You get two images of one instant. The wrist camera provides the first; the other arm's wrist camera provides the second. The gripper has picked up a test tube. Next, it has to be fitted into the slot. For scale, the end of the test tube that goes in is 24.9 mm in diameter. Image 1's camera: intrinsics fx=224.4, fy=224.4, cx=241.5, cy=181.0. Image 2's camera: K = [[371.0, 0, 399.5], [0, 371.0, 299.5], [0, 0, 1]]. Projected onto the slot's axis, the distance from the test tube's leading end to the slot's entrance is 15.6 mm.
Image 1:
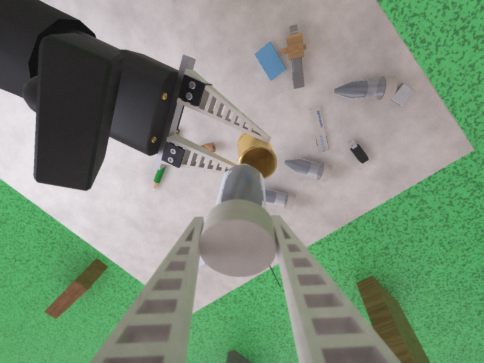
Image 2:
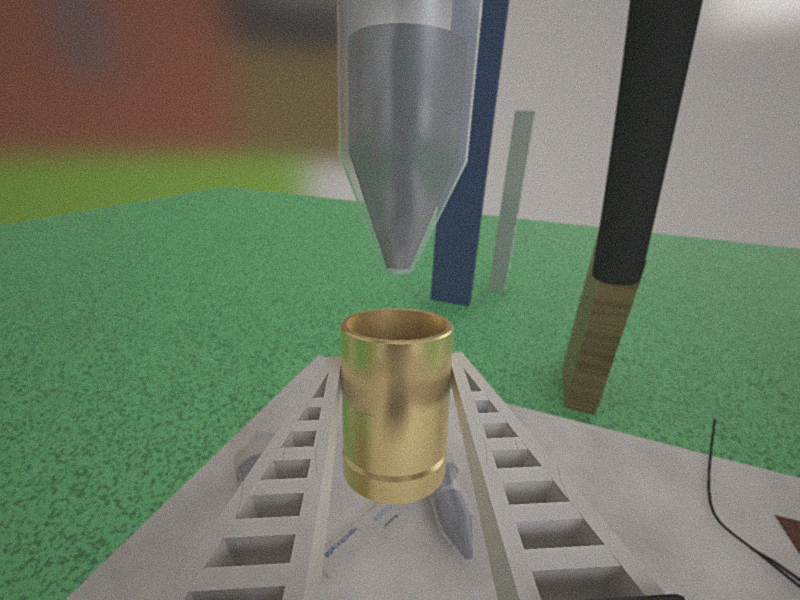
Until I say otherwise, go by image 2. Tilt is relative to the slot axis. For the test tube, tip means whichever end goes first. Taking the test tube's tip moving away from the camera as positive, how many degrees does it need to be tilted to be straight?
-5°
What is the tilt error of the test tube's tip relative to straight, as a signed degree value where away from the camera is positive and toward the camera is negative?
+5°
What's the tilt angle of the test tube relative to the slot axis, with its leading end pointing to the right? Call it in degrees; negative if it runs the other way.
-1
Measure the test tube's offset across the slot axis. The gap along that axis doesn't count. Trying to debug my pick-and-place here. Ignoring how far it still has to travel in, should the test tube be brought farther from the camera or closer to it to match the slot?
Farther
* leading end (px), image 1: [244, 167]
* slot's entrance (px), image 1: [258, 164]
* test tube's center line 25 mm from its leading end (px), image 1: [243, 186]
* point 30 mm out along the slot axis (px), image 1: [263, 184]
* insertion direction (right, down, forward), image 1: [-0.04, -0.50, 0.87]
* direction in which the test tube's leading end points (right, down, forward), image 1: [0.05, -0.48, 0.88]
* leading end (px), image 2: [398, 270]
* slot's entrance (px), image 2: [397, 322]
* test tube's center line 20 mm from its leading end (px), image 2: [402, 171]
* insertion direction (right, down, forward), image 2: [-0.02, 0.97, 0.24]
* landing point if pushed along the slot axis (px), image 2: [396, 338]
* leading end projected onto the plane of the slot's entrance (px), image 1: [243, 158]
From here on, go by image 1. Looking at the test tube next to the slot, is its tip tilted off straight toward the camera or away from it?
Its tip is tilted off away from the camera.
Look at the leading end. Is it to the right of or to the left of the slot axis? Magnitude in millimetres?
9.7 mm left
